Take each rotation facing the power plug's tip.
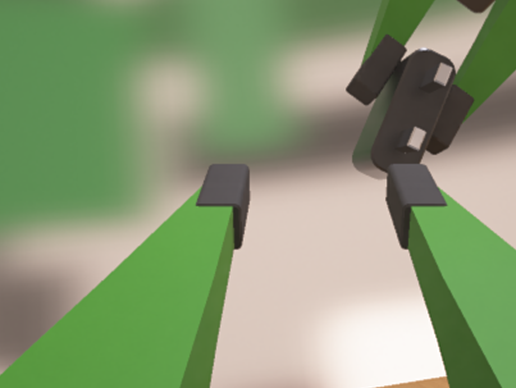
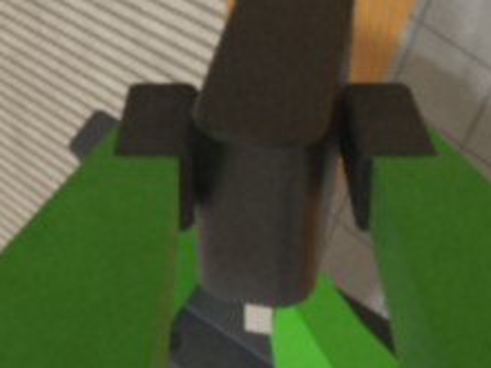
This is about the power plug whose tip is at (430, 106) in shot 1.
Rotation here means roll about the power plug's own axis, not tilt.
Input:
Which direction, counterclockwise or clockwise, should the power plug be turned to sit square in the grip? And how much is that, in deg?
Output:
12° clockwise
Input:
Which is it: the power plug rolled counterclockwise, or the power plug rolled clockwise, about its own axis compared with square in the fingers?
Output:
counterclockwise
